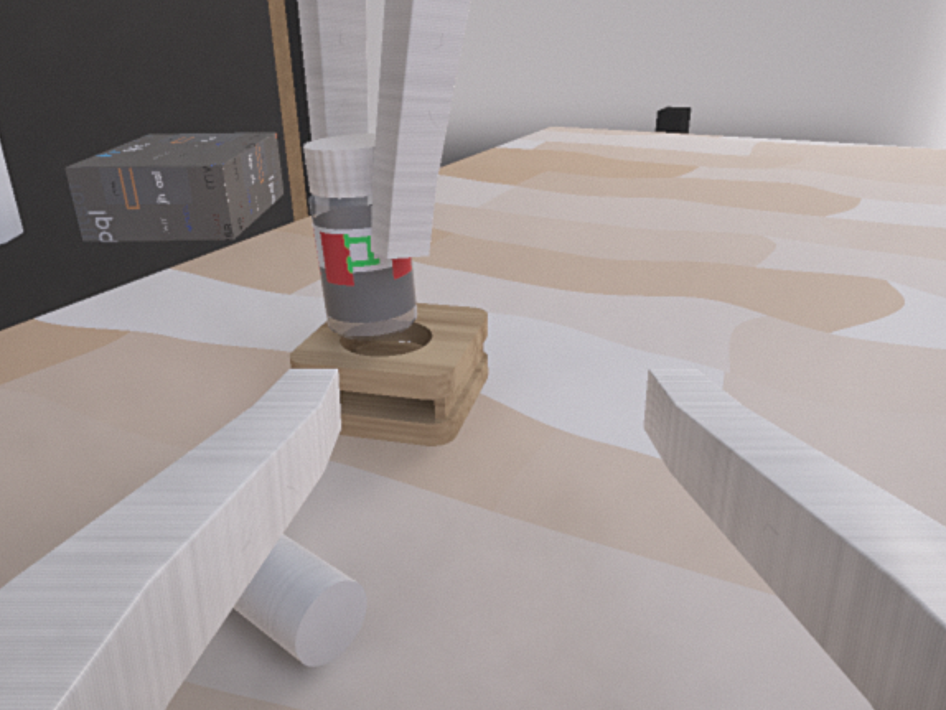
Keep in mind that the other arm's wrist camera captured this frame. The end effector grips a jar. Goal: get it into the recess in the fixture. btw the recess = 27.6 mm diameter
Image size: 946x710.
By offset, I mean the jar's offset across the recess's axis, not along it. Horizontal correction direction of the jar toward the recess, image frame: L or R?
R
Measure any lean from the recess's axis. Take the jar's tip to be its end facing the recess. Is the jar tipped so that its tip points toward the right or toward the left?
Its tip points toward the right.
